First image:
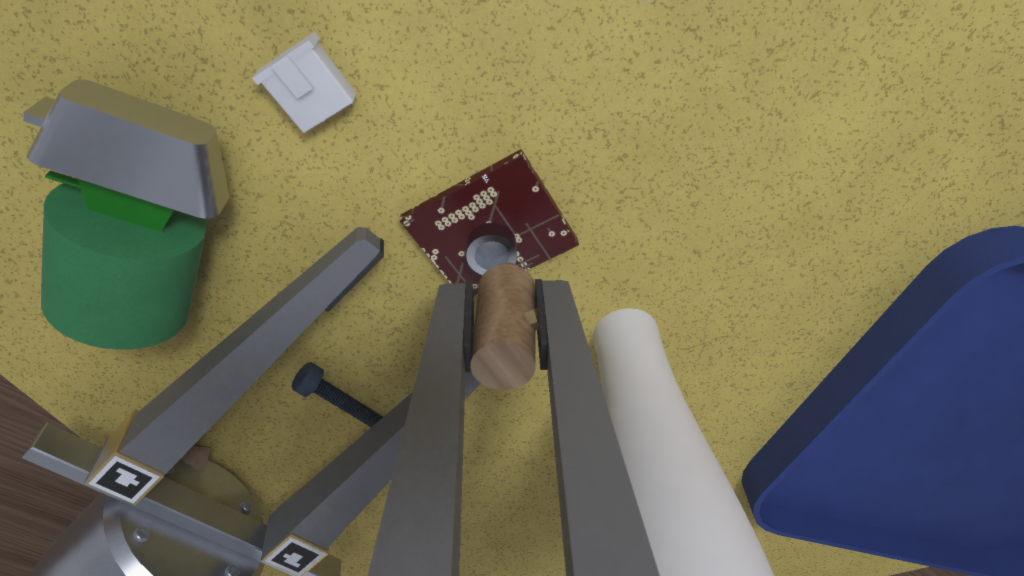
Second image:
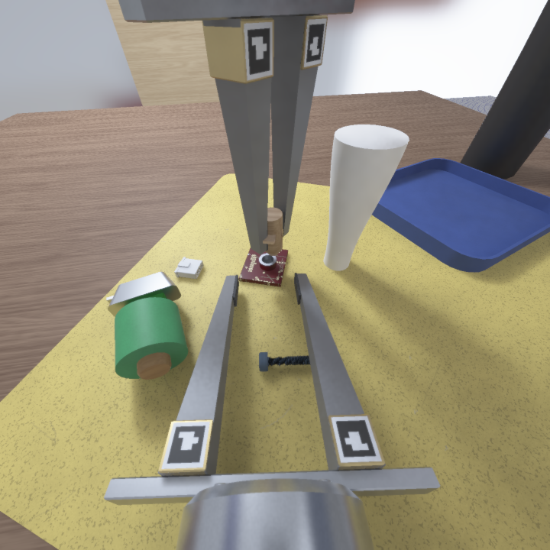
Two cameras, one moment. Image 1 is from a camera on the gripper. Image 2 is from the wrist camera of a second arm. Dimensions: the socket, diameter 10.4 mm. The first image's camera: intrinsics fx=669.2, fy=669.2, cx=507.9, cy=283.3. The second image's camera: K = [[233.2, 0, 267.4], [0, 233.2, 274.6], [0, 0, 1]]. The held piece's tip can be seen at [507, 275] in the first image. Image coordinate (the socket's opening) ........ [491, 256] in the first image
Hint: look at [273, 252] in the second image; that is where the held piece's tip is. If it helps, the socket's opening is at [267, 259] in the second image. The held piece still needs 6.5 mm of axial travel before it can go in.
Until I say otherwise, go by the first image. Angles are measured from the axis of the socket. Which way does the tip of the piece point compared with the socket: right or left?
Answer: Right
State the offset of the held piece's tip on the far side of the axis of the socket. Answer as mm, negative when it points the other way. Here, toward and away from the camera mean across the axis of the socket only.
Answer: 2.4
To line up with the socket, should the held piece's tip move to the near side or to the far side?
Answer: near side
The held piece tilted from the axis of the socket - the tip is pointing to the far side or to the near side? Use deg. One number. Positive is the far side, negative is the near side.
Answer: 0
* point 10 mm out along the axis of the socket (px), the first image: [491, 276]
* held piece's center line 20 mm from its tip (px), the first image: [505, 319]
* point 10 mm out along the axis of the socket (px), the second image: [267, 250]
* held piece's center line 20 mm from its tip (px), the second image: [272, 233]
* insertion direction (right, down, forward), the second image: [0.02, 0.67, 0.75]
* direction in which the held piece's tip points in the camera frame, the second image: [0.06, 0.63, 0.77]
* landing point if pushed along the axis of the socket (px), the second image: [273, 257]
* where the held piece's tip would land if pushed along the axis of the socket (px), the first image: [507, 262]
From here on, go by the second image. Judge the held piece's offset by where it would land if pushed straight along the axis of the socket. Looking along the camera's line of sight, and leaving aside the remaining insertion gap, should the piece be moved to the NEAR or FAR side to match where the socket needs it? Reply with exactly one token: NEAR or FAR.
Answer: NEAR
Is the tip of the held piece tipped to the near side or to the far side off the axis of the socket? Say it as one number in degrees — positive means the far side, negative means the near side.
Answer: 2
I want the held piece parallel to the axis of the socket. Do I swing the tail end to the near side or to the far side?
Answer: far side
